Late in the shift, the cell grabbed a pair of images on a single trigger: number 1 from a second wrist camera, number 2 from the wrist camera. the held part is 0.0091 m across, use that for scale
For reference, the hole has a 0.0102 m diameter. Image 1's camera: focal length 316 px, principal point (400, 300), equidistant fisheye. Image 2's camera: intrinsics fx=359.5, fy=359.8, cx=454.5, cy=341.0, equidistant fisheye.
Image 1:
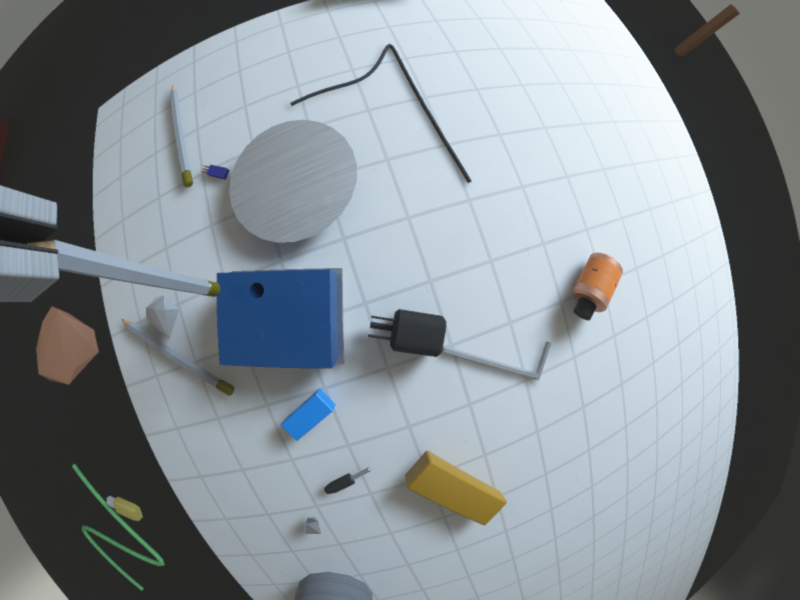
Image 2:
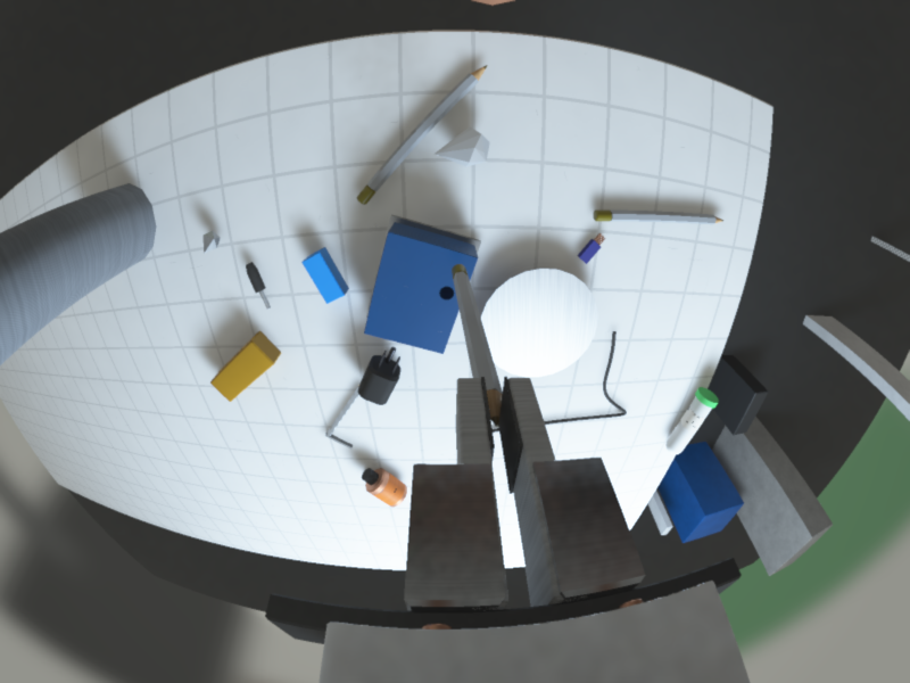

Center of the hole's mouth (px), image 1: (256, 290)
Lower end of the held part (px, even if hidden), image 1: (214, 289)
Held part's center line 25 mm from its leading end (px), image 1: (193, 285)
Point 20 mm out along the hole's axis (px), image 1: (244, 289)
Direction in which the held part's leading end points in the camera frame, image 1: [-0.08, 0.06, 1.00]
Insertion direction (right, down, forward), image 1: [-0.07, 0.00, 1.00]
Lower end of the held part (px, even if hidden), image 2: (458, 270)
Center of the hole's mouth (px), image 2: (446, 293)
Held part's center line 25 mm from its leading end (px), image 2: (462, 286)
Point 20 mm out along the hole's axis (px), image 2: (446, 305)
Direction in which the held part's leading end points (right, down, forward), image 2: [-0.08, -0.53, 0.84]
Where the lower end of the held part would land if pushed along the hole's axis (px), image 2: (457, 262)
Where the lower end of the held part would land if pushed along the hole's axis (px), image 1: (225, 290)
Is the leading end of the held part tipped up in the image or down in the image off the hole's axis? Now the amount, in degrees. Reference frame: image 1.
4° down
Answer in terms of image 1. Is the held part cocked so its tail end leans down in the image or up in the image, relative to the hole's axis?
Up
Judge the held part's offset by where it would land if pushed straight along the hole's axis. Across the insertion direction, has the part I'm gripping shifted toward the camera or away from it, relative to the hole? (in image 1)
It has shifted away from the camera.
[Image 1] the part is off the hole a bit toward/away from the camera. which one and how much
away, 23.1 mm
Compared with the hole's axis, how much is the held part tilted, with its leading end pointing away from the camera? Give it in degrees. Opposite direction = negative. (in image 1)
0
